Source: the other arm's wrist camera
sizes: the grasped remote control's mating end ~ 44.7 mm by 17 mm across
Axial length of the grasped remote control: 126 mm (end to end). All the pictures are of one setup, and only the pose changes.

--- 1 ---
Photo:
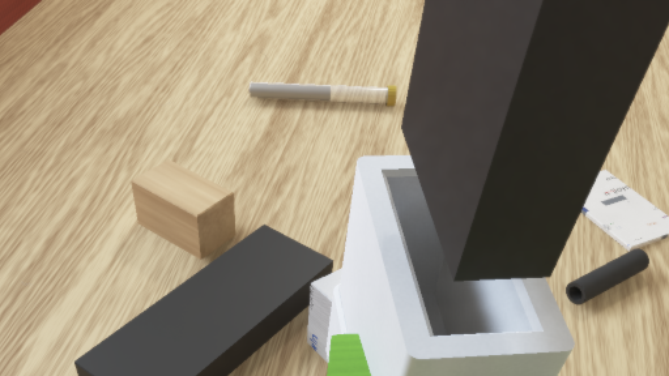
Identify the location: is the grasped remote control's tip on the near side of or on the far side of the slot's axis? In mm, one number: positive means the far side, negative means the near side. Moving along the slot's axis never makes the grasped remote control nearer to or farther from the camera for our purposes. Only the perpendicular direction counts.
0.0
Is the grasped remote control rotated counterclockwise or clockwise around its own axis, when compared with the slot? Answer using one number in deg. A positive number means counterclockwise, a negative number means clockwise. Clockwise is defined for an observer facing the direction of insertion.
0
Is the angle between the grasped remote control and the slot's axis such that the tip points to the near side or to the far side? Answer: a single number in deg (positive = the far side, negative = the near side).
0
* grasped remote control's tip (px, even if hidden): (467, 197)
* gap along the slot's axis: 11.2 mm

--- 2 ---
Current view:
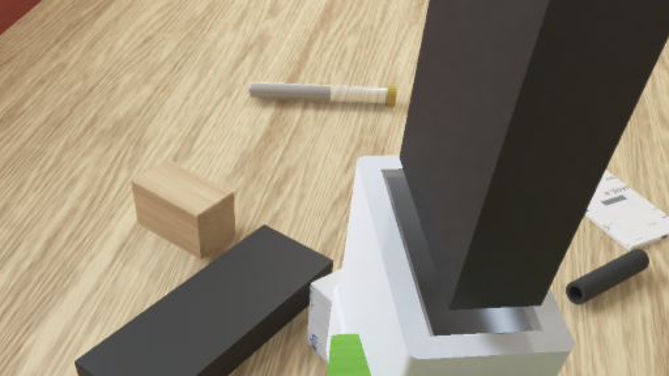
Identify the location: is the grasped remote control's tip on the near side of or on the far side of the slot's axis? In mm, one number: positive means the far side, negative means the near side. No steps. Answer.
0.4
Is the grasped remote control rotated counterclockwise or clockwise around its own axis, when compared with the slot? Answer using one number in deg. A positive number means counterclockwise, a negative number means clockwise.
0
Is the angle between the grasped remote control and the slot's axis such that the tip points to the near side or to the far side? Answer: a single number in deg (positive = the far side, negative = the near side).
0
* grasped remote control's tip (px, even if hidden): (463, 226)
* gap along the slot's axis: 4.0 mm

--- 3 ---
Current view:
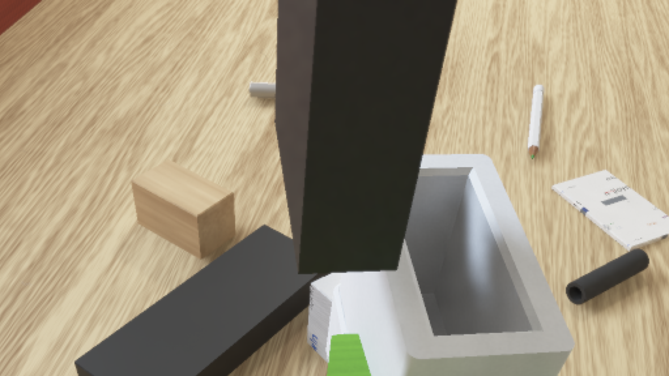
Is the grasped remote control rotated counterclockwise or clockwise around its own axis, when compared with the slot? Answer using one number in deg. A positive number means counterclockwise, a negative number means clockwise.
0
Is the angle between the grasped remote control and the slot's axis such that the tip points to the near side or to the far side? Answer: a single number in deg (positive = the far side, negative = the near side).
0
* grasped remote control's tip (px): (329, 191)
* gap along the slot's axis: 10.2 mm

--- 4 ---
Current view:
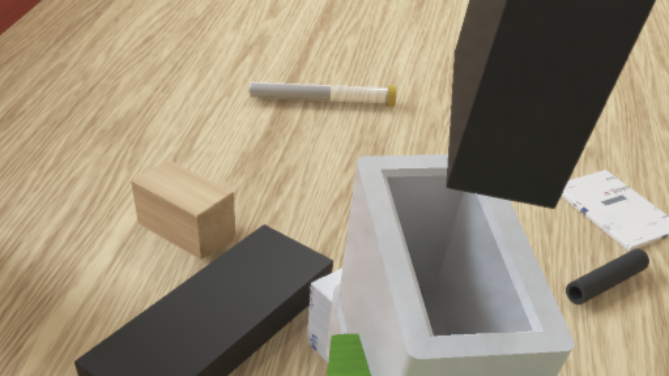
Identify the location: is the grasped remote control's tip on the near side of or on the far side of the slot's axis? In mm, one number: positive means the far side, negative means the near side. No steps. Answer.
2.8
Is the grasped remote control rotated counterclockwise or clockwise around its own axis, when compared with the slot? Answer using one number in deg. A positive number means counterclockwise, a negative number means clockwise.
-16
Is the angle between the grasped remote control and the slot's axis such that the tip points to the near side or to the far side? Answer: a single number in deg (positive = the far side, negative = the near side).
-2
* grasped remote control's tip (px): (497, 123)
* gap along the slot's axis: 25.4 mm

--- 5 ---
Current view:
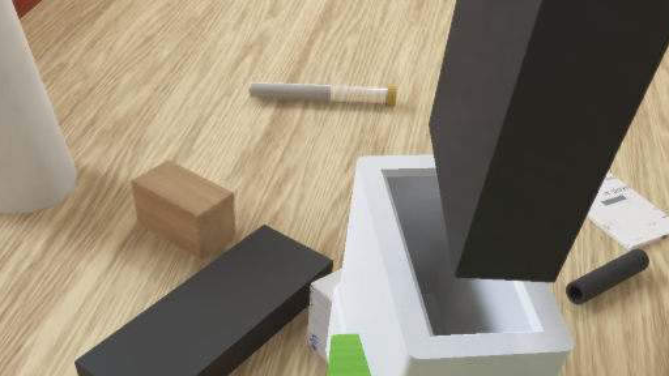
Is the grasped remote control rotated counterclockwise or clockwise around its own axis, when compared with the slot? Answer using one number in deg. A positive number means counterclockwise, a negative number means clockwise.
-7
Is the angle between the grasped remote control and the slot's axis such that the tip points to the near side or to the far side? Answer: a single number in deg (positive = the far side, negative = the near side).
0
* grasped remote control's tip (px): (484, 197)
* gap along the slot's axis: 12.0 mm

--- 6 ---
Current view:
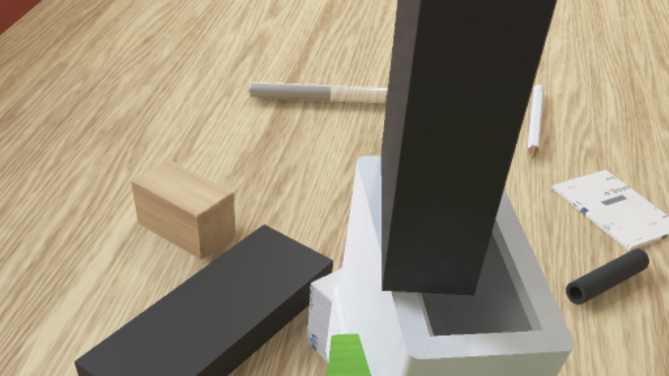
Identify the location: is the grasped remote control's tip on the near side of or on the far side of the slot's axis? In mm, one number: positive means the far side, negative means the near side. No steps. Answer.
4.3
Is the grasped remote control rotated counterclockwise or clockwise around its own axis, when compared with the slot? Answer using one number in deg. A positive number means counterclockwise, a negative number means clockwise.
-10
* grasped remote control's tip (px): (422, 217)
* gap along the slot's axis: 0.8 mm
